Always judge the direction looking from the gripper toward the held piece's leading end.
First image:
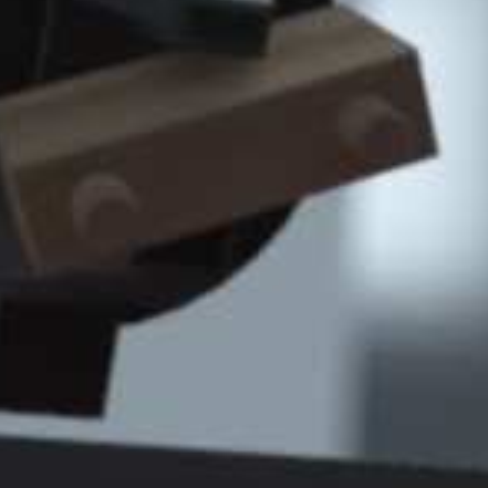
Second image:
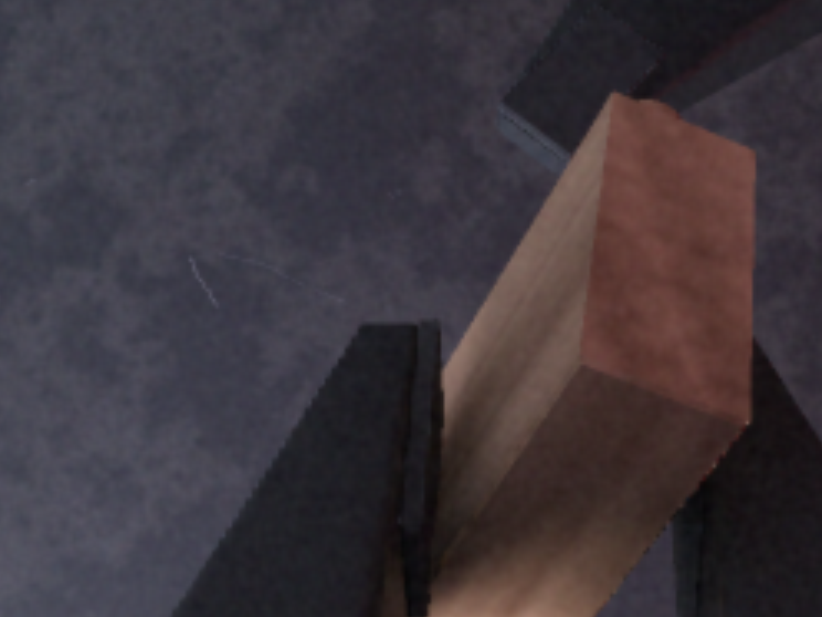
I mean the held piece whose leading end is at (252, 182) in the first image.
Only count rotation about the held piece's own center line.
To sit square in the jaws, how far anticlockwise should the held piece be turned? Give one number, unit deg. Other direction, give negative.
24
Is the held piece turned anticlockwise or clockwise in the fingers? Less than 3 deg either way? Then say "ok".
clockwise
